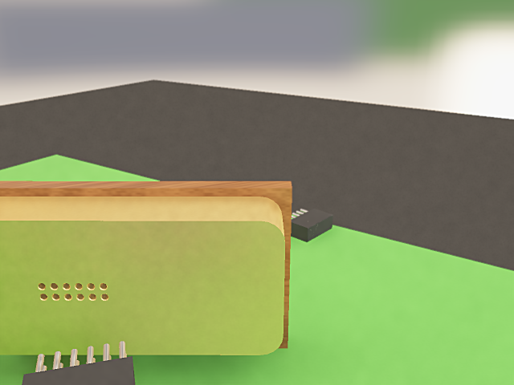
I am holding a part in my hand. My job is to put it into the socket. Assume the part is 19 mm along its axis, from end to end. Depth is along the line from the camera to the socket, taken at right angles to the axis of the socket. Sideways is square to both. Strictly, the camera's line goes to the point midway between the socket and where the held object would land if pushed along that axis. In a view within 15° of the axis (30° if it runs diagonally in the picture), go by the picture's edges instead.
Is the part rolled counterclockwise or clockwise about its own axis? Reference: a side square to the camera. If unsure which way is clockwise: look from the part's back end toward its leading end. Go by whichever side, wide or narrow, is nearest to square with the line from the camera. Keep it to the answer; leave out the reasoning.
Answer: Counterclockwise

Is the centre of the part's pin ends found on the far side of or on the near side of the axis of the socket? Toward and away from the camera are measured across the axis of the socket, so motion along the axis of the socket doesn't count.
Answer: Near side

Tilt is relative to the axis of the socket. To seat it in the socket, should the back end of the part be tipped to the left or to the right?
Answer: left

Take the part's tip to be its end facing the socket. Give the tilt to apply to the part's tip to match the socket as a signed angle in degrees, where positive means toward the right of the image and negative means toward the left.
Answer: +16.2°

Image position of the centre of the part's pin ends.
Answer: (83, 355)

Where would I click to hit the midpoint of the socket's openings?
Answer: (73, 291)

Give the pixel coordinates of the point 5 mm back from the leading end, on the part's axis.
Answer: (82, 372)

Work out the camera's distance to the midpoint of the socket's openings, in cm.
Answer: 15.1 cm

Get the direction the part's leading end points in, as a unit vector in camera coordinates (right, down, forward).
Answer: [-0.26, -0.43, 0.86]

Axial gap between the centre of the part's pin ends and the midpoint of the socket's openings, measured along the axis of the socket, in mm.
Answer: 28.2 mm

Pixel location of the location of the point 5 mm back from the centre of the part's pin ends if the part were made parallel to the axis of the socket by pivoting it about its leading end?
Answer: (75, 370)

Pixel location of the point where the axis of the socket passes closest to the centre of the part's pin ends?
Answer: (29, 359)

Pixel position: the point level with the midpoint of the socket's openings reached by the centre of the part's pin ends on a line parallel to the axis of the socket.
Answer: (116, 288)
